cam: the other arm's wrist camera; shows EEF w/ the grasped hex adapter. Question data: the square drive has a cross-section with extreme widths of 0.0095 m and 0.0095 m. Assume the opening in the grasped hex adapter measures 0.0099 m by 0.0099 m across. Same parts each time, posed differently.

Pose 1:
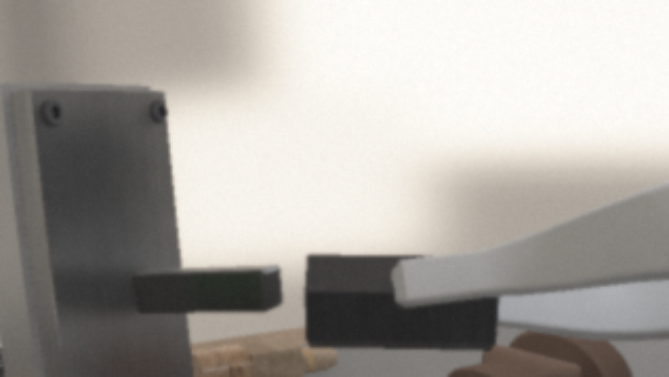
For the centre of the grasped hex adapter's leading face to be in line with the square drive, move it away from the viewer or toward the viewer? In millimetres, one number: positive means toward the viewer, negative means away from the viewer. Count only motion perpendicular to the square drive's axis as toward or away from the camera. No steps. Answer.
0

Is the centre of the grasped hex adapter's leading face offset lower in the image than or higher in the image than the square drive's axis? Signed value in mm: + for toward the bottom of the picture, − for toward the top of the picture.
3

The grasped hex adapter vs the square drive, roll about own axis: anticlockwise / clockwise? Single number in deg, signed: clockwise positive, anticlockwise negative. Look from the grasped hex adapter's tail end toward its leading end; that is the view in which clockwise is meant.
-9

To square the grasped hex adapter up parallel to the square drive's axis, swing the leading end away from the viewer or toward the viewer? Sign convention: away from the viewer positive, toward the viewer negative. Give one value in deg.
19

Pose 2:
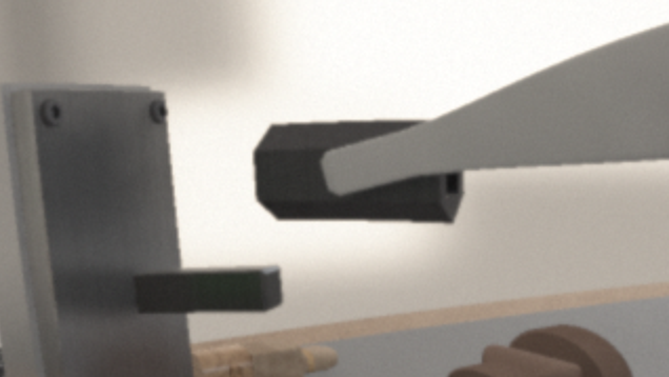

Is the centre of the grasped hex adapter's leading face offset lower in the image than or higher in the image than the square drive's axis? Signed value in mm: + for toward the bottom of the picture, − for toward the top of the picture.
-26

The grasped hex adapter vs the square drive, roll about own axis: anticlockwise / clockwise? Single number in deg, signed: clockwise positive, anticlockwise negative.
-3

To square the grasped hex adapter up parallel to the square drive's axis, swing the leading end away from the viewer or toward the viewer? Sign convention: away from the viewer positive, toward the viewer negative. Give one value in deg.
-1

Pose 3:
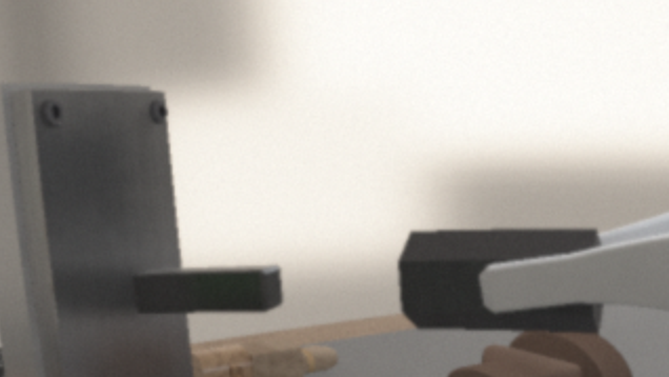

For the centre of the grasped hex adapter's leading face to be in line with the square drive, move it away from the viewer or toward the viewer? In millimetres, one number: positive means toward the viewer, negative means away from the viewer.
8

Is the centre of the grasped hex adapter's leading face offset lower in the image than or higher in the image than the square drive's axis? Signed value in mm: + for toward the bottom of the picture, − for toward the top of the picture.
-1

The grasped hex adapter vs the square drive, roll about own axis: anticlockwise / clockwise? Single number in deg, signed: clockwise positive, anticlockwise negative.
0

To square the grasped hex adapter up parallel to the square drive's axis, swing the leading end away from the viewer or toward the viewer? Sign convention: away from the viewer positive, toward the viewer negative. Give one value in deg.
-2

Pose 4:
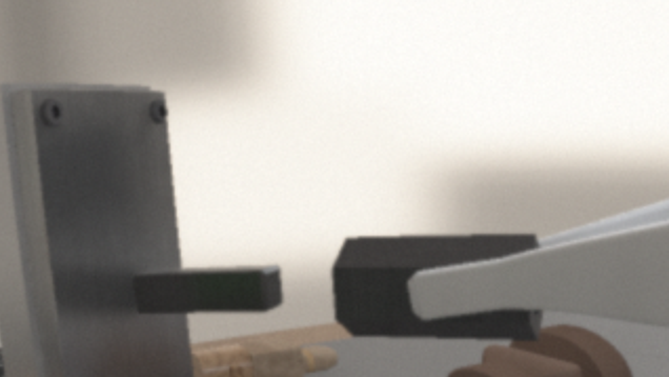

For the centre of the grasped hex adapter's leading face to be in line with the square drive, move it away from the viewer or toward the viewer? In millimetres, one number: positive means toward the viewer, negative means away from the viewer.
0

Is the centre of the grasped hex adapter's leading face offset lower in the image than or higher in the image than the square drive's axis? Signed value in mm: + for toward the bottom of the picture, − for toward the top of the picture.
0

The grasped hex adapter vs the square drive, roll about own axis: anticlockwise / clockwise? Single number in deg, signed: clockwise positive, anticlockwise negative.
0

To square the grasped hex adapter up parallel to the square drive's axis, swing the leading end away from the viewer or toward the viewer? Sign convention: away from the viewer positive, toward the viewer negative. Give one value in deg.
0

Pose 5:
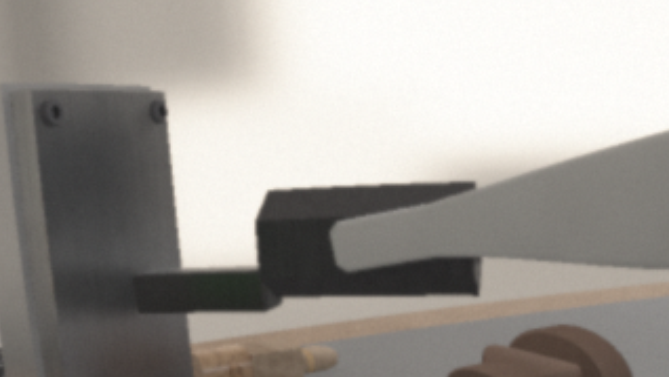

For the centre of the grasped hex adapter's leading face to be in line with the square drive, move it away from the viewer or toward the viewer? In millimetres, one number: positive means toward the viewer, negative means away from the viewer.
-20

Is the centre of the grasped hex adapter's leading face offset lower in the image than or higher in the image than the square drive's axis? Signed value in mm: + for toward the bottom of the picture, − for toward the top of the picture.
-9

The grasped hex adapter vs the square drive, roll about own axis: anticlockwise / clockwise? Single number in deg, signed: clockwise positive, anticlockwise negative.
0

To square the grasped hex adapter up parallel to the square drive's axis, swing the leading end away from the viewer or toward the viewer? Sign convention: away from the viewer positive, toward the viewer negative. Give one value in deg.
8

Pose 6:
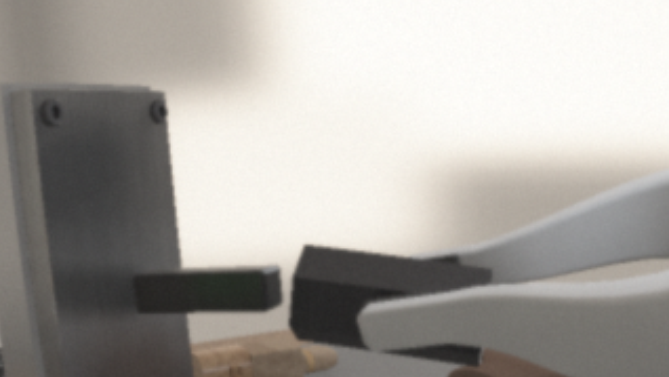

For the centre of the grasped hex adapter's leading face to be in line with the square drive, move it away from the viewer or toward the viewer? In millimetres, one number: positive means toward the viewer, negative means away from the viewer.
-1

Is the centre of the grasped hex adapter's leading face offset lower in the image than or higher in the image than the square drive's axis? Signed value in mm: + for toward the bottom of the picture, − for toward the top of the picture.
1

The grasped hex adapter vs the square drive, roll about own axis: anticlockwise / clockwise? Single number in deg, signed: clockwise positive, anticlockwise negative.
-2

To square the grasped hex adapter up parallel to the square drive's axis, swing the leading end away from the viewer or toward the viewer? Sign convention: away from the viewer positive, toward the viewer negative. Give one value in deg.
12
